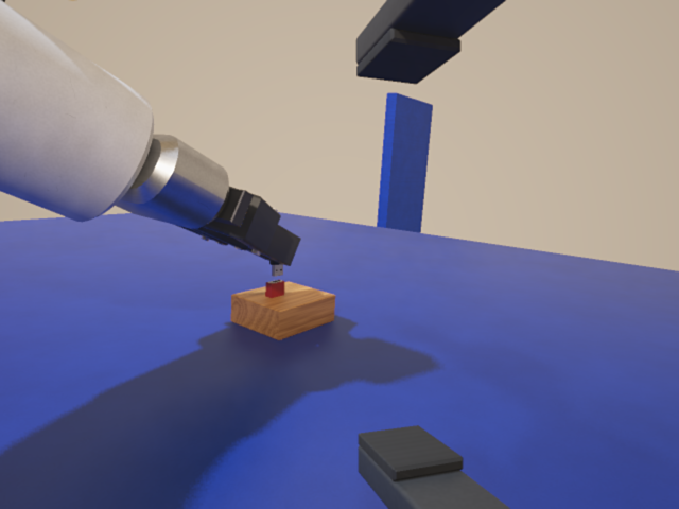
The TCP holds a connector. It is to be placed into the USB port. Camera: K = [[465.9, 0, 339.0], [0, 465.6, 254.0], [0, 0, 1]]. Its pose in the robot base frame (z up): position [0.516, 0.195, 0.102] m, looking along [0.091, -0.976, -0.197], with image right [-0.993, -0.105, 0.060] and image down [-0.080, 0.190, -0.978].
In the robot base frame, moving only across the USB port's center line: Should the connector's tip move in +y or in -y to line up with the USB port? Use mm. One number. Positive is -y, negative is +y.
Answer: 3

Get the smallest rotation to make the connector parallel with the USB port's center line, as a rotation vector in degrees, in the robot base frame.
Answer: [-3, -2, 0]

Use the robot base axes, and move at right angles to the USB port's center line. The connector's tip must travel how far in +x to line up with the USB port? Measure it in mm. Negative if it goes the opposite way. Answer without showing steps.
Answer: 2

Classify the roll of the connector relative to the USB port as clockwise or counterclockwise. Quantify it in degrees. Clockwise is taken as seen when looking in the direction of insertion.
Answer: Can't tell exactly from this view: probably between 27 degrees clockwise and 9 degrees counterclockwise. I'd look again from closer, or from another side.

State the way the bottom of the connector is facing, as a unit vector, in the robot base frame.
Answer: [-0.04, 0.06, -1.00]

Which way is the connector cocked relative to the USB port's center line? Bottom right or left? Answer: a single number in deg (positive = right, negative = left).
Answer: 1

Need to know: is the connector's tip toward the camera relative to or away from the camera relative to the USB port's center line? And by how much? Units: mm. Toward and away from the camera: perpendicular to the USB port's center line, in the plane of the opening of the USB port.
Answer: Unclear from this view: somewhere between 12 mm toward and 1 mm toward. I'd look again from closer, or from another side.

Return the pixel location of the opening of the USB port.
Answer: (275, 281)

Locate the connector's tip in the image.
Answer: (277, 275)

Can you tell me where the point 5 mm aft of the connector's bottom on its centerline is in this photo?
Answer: (277, 267)

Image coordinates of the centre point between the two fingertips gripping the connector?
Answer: (282, 248)

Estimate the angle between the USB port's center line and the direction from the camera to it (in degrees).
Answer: 75 degrees

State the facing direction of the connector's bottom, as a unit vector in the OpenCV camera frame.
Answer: [-0.03, 0.99, 0.14]

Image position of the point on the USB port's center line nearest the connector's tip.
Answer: (275, 273)

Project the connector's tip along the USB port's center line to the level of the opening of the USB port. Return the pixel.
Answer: (277, 283)
